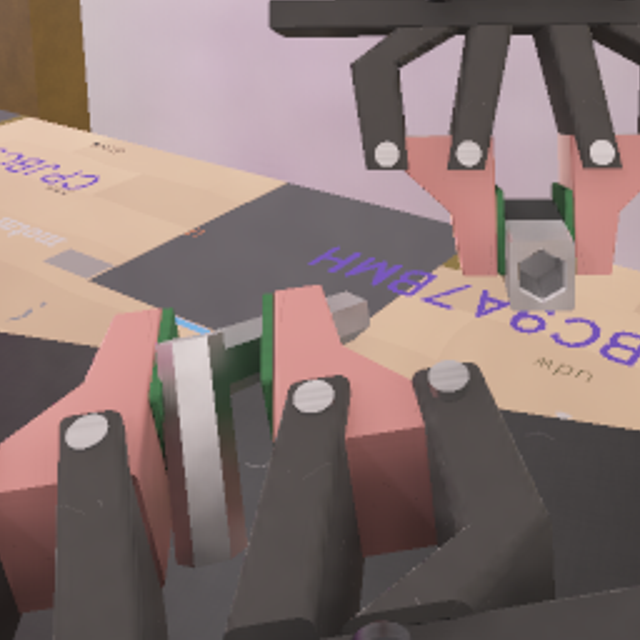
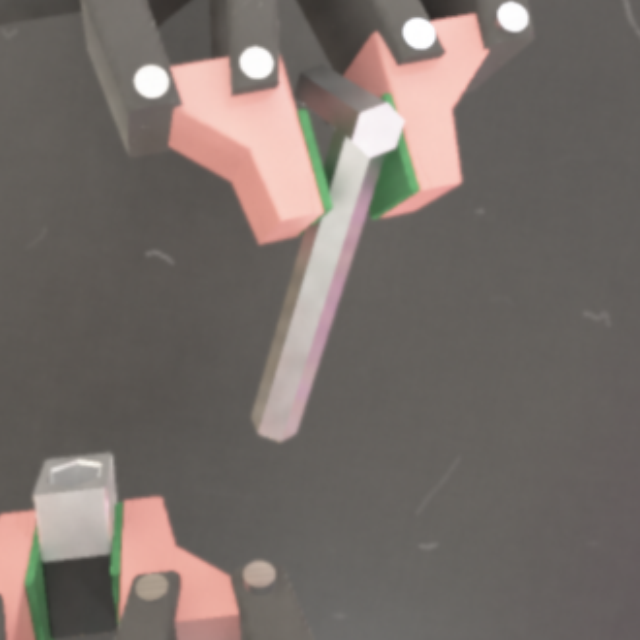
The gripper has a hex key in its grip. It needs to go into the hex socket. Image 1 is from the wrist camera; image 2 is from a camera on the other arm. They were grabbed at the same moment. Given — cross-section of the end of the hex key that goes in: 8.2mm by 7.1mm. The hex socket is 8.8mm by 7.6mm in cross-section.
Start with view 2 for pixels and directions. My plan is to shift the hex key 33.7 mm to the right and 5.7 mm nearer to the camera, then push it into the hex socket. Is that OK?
Not yet. That move goes the wrong way. Swing the hex key's back end 16° to the left and 17° further from the camera, pivoting on its leading end. Twist it 12° clockwise, as seen from its back end. Move the hex key 33.7 mm to the left and 5.7 mm nearer to the camera. Then push it straight in.
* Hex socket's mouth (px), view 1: (542,276)
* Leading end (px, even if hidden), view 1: (350,315)
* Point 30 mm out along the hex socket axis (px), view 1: (570,358)
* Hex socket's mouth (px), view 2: (74,472)
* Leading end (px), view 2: (272,427)
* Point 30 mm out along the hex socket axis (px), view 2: (54,292)
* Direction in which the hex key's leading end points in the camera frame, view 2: [-0.21, 0.91, 0.36]
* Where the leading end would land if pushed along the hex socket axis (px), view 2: (273,434)
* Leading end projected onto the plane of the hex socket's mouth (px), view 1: (351,312)
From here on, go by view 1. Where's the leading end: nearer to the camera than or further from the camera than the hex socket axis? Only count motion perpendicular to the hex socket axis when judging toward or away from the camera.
Further
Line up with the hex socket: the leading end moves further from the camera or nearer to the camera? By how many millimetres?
Nearer, 4.2 mm
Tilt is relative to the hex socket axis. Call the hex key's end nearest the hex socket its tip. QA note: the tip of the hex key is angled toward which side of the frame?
Right
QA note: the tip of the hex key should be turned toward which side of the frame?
Left
